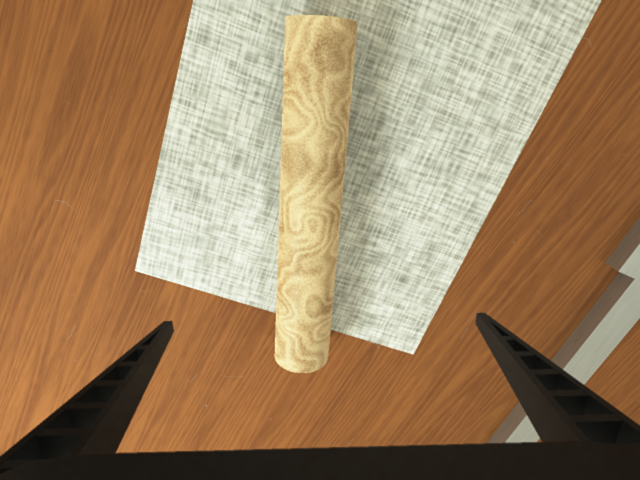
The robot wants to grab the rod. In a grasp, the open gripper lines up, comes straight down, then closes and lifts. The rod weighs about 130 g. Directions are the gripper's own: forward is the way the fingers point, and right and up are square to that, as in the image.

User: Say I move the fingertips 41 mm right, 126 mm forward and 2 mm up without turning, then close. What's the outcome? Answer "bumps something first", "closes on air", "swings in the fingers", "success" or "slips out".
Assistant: bumps something first

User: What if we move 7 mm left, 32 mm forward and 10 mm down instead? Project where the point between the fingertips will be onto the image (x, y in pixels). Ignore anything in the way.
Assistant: (305, 299)

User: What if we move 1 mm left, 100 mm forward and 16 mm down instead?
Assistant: (319, 249)

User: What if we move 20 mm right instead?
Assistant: (384, 320)
